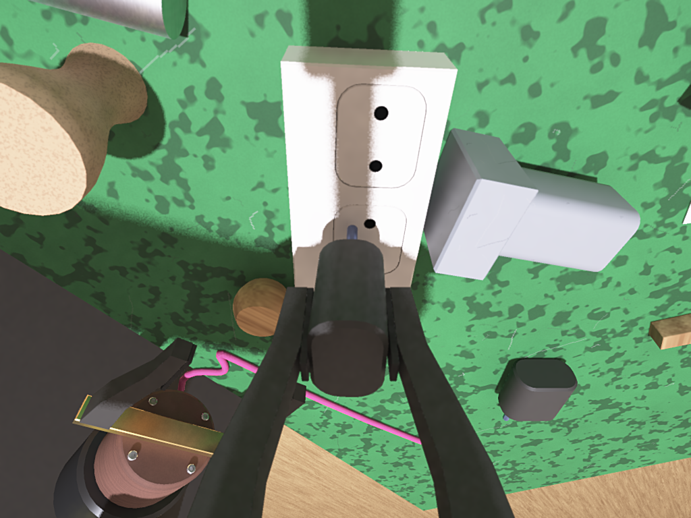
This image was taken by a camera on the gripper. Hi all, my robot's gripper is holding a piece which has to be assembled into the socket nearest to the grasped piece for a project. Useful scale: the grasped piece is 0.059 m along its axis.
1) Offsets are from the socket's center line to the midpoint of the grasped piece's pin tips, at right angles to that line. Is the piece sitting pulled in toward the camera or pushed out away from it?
Pushed out away from the camera, 1.8 mm.

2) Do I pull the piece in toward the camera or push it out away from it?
Pull it in toward the camera, 1.8 mm.

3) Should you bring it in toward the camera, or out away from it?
In toward the camera

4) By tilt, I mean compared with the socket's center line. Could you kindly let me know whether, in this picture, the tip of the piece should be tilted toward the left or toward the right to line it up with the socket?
The tip should be tilted toward the left.

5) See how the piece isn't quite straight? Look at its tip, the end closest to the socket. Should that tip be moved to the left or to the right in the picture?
Left

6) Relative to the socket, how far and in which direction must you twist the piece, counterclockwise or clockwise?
Twist it 2° clockwise.

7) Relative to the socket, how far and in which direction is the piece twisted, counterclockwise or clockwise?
It's twisted 2° counterclockwise.

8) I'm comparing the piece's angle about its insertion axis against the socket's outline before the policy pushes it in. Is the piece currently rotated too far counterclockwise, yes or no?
Yes.

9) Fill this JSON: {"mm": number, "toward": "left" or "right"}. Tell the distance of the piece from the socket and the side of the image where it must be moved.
{"mm": 6.8, "toward": "right"}
